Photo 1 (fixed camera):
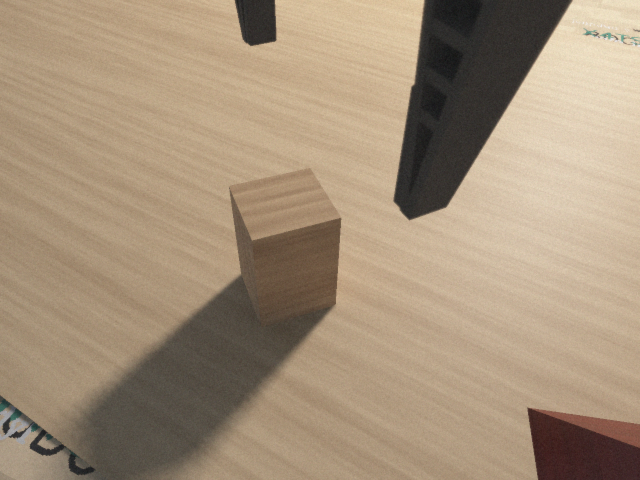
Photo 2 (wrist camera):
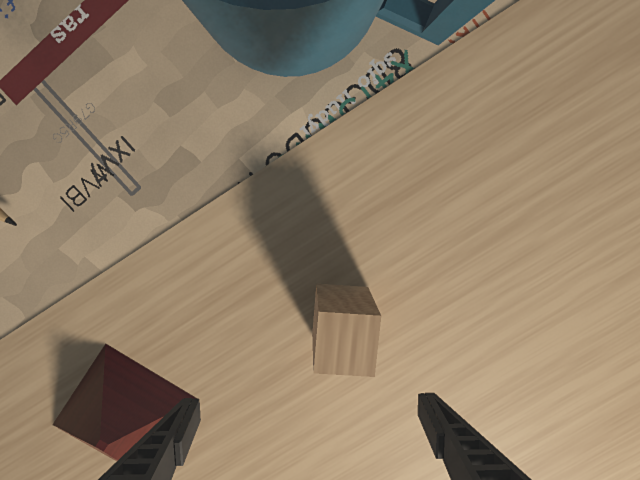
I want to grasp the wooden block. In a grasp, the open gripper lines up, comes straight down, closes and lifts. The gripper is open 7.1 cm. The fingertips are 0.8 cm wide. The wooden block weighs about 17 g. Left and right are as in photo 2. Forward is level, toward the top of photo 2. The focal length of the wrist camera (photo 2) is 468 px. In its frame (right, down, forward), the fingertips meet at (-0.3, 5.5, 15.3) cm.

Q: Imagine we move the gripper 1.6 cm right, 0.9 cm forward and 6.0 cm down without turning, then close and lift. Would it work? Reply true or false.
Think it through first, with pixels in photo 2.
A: Open fingertips: (264, 317) and (422, 314)
Their height above the table: 2.0 cm
Way in: clear.
The fingers overlap it by 2.1 cm from their tips.
Width at the pads: 2.5 cm
Once gripped, the pads press on it about 5° from head-on.
Weight: about 17 g
Center of mass: (343, 326), 0.4 cm horizontally from the middle of where it's gripped
The pads can hold that.
Answer: true

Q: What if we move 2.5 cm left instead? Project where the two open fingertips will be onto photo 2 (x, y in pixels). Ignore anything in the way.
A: (122, 410) and (341, 405)

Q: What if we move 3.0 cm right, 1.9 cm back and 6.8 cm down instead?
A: (297, 367) and (445, 364)

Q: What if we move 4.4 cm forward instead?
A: (193, 277) and (422, 273)

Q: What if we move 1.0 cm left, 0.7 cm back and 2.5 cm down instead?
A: (190, 389) and (376, 385)

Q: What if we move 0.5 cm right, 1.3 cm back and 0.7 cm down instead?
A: (221, 431) and (424, 426)

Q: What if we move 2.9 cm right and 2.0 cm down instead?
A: (290, 379) and (481, 374)
